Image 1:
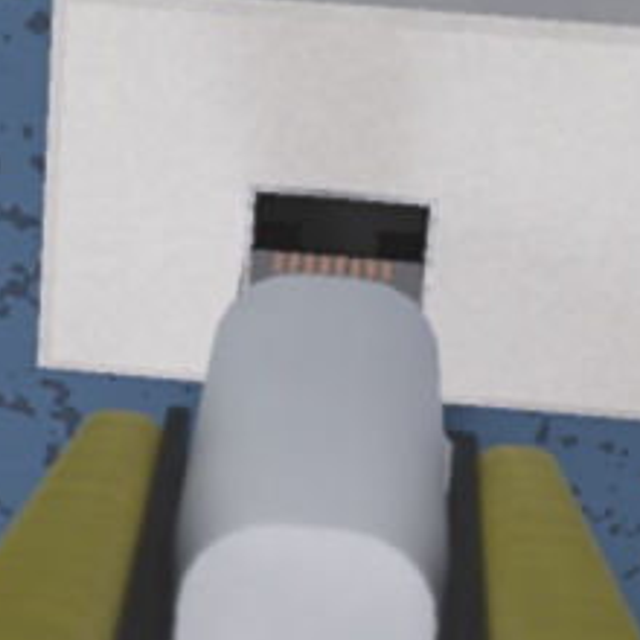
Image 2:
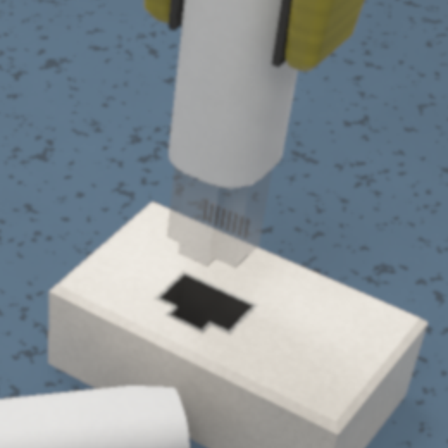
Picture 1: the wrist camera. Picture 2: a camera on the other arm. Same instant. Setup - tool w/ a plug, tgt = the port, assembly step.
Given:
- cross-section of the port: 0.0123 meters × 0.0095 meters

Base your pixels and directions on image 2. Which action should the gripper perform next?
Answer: It's lined up and straight, so guide it straight in.
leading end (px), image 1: (329, 302)
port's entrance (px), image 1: (338, 247)
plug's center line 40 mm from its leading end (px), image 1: (308, 575)
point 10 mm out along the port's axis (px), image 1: (334, 297)
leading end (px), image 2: (212, 242)
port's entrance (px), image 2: (205, 301)
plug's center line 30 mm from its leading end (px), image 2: (238, 59)
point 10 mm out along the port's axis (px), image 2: (213, 250)
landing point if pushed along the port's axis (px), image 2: (204, 300)
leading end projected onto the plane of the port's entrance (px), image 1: (334, 245)
